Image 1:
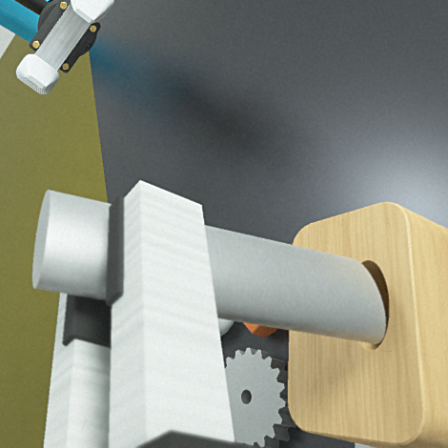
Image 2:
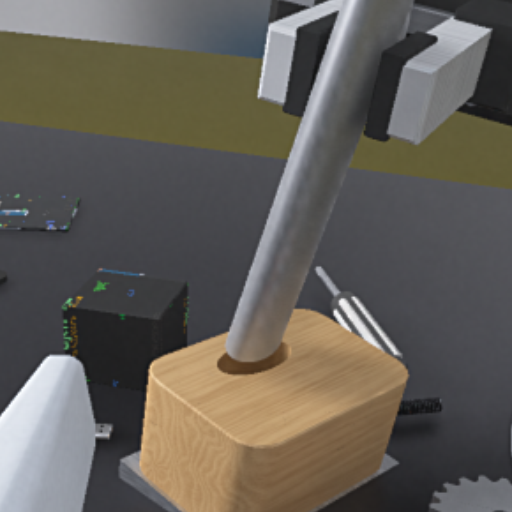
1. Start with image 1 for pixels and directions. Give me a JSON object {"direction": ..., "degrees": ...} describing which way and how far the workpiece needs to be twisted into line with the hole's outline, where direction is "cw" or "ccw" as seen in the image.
{"direction": "cw", "degrees": 20}
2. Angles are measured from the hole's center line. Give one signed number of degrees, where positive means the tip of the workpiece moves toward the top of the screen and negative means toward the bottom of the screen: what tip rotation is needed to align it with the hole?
-7
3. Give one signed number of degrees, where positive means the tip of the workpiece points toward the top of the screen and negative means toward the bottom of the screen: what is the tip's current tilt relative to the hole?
7
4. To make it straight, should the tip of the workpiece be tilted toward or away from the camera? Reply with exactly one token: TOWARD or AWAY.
AWAY
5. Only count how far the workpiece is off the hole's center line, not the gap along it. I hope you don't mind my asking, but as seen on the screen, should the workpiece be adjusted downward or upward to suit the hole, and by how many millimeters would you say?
Downward, 0.6 mm
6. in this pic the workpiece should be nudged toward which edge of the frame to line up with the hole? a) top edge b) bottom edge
b
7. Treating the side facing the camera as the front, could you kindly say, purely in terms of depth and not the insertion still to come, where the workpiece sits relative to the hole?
In front of it
